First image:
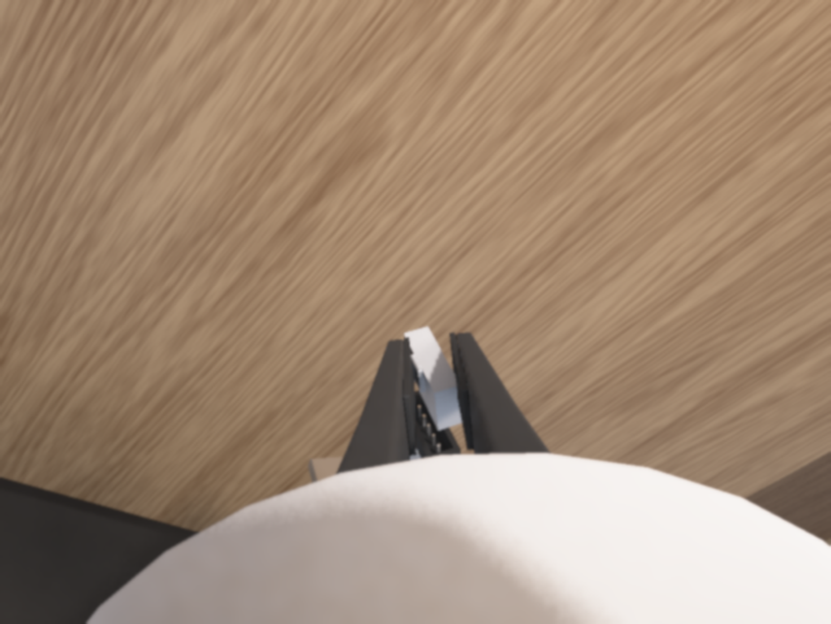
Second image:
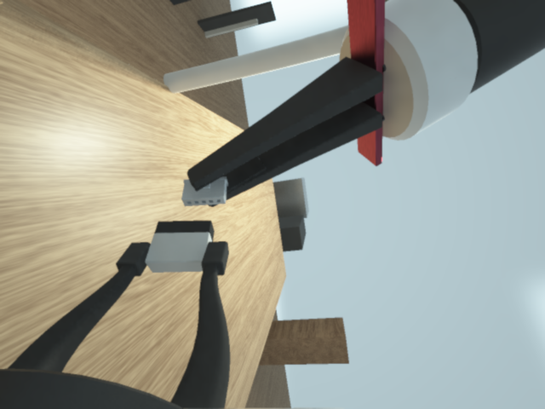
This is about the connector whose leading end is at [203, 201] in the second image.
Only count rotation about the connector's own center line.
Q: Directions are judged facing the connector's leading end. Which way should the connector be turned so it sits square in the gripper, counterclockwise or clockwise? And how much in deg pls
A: 15.5 degrees counterclockwise
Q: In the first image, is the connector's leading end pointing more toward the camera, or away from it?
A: Away
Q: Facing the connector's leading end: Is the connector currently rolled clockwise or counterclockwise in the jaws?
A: Clockwise
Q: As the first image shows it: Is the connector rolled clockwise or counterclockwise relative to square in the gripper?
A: Counterclockwise
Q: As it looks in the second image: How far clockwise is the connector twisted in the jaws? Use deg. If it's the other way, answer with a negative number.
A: 15.5
